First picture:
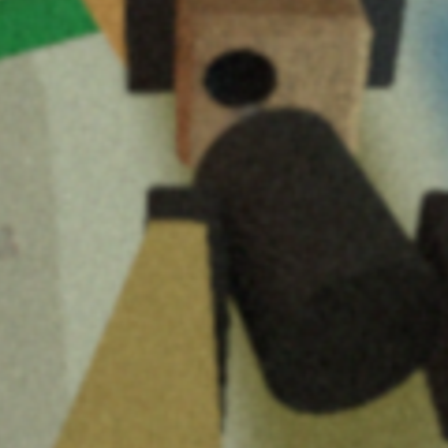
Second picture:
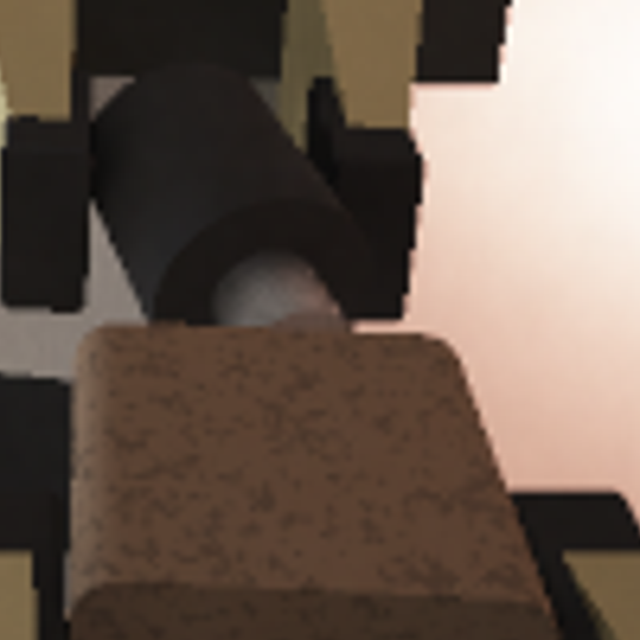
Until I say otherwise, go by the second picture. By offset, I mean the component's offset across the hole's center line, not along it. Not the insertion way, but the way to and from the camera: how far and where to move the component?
1.9 mm closer to the camera
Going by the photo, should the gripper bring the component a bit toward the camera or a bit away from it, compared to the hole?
A bit toward the camera, 1.9 mm.
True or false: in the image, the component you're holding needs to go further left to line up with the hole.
False
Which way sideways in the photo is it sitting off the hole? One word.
left
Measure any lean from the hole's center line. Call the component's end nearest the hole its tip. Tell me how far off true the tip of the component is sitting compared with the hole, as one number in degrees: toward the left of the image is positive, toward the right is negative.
-14°
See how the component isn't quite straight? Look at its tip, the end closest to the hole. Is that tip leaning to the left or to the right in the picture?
Right
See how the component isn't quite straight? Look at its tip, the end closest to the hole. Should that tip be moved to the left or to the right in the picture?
Left
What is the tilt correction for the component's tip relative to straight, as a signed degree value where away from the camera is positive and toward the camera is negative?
-5°
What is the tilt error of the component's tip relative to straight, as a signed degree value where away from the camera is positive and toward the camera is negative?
+5°
